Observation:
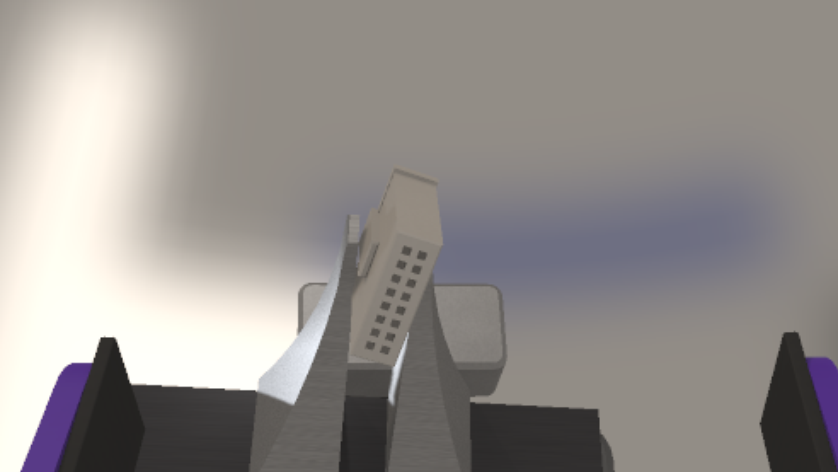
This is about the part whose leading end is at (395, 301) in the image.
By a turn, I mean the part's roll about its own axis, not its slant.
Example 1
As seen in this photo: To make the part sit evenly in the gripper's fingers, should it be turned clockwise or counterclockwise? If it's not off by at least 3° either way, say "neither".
Counterclockwise
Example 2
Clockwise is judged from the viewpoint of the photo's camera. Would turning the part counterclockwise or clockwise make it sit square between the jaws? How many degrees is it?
Counterclockwise, 14°
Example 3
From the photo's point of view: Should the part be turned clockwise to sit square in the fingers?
No
